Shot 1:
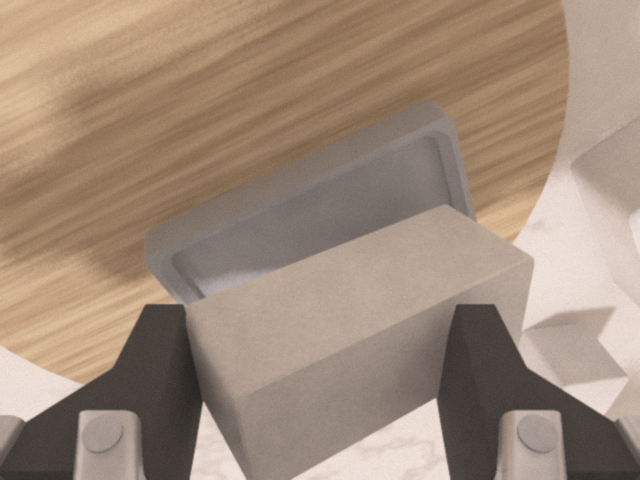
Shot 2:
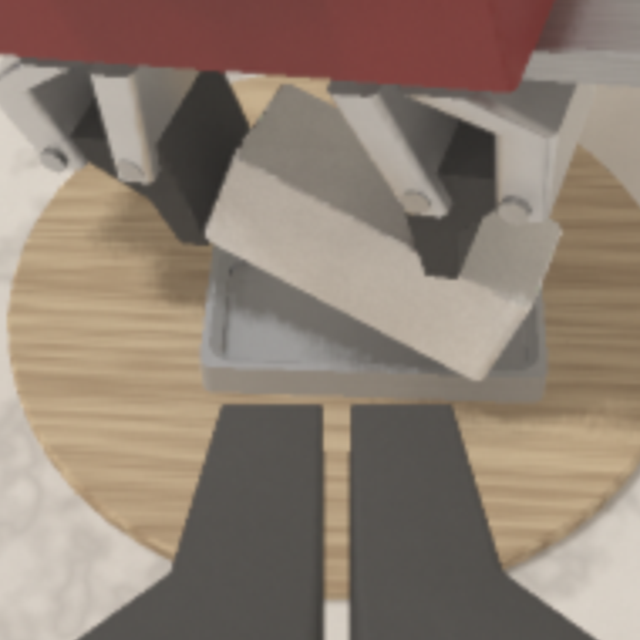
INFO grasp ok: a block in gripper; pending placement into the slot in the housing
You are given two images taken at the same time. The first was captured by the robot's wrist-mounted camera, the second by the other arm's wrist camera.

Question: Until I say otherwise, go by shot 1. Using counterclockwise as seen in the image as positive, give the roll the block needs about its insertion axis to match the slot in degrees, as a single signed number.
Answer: 19

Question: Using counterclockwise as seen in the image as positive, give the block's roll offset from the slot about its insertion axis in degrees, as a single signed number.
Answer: -19

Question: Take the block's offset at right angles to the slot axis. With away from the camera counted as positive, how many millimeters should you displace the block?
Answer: -2.1 mm

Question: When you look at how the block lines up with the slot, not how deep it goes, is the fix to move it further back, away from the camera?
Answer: No

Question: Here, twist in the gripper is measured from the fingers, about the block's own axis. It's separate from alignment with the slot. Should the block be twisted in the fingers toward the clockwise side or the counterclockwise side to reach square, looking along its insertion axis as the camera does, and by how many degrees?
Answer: the clockwise side, 4 degrees

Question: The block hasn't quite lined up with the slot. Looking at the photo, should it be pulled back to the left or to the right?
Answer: It should be pulled back to the right.

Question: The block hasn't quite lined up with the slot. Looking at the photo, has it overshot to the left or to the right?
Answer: It has overshot to the left.

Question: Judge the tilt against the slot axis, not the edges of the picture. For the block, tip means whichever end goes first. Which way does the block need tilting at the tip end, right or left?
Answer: Right

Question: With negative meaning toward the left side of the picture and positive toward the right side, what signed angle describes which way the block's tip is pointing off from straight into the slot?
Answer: -17°

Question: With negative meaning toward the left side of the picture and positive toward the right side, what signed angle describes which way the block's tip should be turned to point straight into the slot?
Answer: +17°
